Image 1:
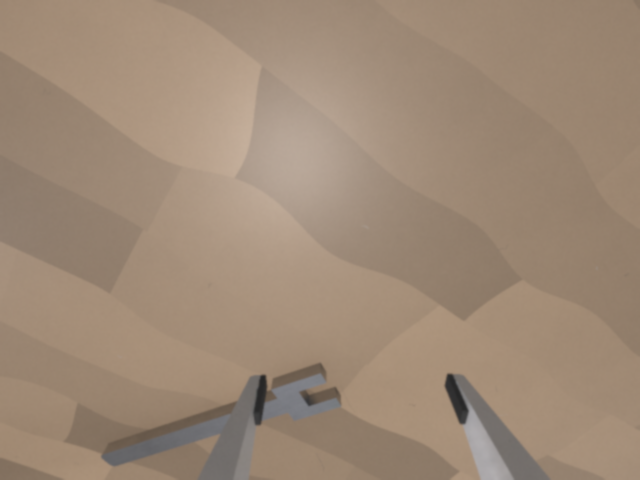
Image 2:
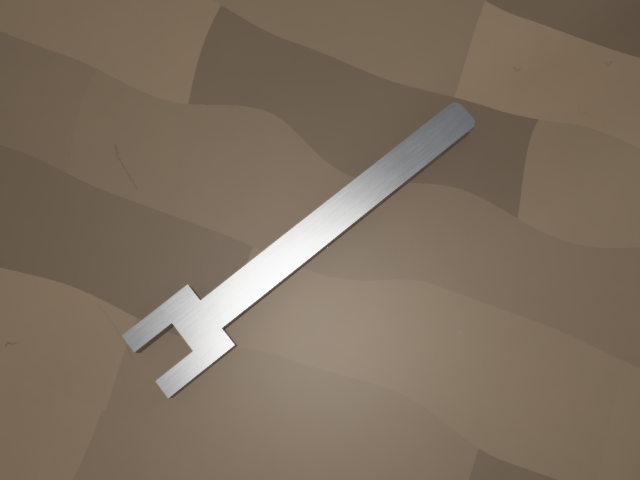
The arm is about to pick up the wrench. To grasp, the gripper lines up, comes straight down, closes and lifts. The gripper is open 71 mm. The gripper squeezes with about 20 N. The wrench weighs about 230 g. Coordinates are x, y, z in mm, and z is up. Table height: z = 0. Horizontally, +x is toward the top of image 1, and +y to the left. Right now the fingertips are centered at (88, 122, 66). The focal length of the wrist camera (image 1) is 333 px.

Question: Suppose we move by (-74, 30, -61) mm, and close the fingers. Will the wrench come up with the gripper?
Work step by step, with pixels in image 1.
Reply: Open fingertips: (242, 384) and (350, 383)
Their height above the table: 5 mm
Way in: clear.
The fingers overlap it by 4 mm from their tips.
Width at the pads: 31 mm
Once gripped, the pads press on it about 15° from head-on.
Weight: about 230 g
Center of mass: (222, 419), 63 mm horizontally from the middle of where it's gripped
The pads can hold that.
Answer: Yes

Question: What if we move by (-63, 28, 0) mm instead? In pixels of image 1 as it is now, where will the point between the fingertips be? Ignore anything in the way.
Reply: (292, 472)

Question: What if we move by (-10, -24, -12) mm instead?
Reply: (406, 373)

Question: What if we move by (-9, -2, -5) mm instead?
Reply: (358, 384)

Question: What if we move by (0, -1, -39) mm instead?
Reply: (351, 315)

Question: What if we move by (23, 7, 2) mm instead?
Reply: (339, 340)

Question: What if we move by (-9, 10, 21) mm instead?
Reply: (333, 444)

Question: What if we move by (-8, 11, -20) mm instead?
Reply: (326, 356)

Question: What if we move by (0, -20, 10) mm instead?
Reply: (412, 402)
